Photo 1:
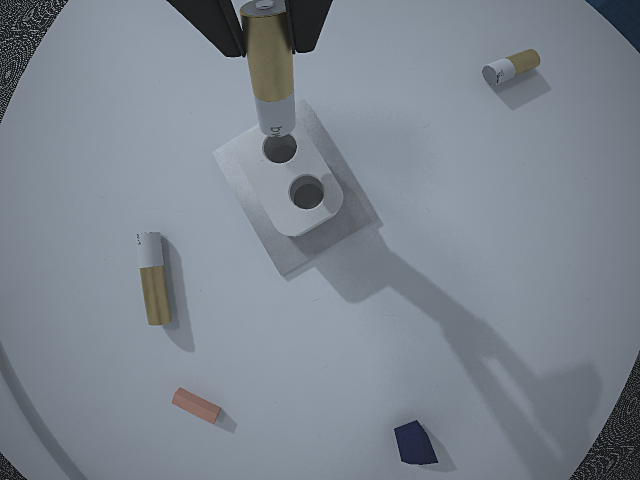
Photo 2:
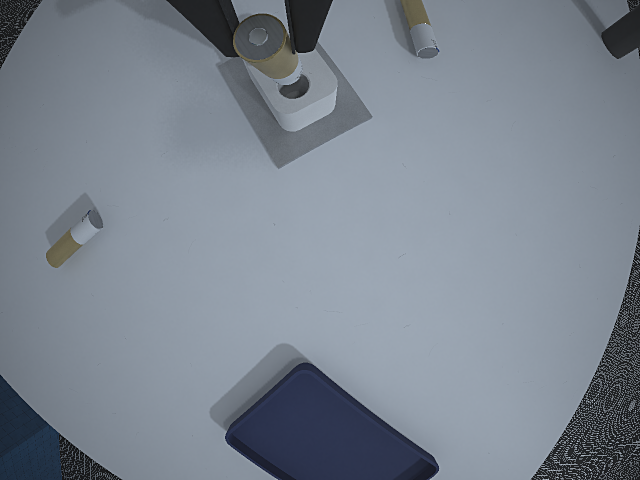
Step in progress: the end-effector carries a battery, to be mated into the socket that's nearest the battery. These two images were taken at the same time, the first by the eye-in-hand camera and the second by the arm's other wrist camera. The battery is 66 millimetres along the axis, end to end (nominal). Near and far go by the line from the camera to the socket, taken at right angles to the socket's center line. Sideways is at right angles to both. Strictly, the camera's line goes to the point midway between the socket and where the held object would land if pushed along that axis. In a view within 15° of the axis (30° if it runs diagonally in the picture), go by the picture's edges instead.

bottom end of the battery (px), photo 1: [277, 124]
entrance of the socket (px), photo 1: [280, 146]
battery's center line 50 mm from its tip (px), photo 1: [268, 39]
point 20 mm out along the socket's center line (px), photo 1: [275, 135]
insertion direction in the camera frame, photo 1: [0.00, 0.00, 1.00]
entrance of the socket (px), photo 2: [293, 84]
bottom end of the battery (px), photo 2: [285, 69]
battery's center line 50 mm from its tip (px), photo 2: [267, 47]
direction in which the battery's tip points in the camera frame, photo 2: [0.03, -0.37, 0.93]
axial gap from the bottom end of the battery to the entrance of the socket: 25 mm
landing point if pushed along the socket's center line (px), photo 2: [290, 90]
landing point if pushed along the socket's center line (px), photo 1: [283, 140]

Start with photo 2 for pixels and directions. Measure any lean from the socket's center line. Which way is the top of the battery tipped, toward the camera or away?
toward

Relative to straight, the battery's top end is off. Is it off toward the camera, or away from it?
toward

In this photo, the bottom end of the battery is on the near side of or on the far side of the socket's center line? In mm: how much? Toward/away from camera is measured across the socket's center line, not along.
near side, 4 mm

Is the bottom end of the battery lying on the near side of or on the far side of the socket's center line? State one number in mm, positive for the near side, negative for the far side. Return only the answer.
4

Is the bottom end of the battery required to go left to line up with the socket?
no

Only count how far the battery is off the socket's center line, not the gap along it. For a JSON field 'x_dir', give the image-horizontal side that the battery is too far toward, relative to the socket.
left

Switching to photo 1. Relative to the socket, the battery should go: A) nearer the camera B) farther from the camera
A

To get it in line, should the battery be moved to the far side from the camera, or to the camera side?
To the camera side, 3 mm.

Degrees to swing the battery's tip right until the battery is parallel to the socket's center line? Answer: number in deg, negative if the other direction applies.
9

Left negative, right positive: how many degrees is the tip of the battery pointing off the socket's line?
-9°
